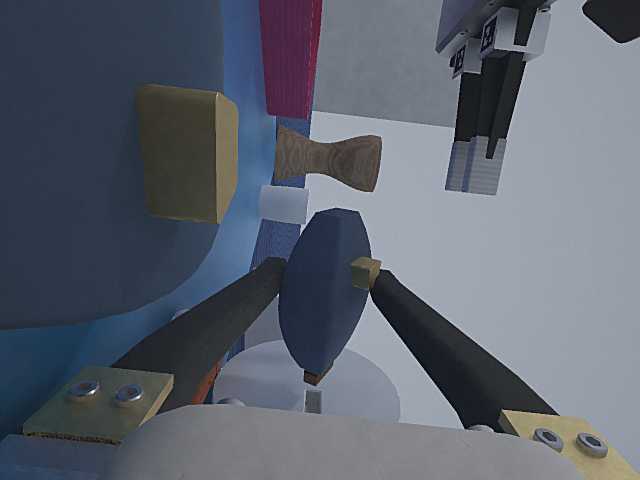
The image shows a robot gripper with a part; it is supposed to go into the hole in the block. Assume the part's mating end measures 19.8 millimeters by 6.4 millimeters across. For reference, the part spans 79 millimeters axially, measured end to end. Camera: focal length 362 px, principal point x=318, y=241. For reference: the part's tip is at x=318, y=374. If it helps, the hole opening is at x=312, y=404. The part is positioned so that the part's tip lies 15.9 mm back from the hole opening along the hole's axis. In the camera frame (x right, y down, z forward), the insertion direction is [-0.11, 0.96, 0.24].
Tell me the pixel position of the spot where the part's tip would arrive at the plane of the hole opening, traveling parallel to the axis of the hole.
x=315, y=402
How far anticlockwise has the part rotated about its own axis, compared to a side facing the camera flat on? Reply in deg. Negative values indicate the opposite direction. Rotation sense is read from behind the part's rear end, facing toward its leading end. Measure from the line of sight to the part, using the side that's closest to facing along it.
-22
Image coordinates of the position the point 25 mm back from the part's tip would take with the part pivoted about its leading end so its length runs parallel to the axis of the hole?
x=324, y=326
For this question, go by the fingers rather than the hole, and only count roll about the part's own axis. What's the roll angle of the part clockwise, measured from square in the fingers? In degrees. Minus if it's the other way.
+25
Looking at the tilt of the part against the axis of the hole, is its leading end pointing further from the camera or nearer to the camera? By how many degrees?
0°
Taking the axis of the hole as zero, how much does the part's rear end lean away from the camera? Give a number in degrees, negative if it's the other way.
0
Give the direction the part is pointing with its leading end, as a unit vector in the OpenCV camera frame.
[-0.11, 0.96, 0.24]
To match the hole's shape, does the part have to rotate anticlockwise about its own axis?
Yes
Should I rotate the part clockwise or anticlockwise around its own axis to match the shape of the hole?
Anticlockwise
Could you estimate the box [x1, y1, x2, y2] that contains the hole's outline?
[304, 389, 320, 420]
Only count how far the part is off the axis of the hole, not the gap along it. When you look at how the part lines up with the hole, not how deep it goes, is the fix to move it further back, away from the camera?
No
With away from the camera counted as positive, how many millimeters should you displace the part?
-2 mm
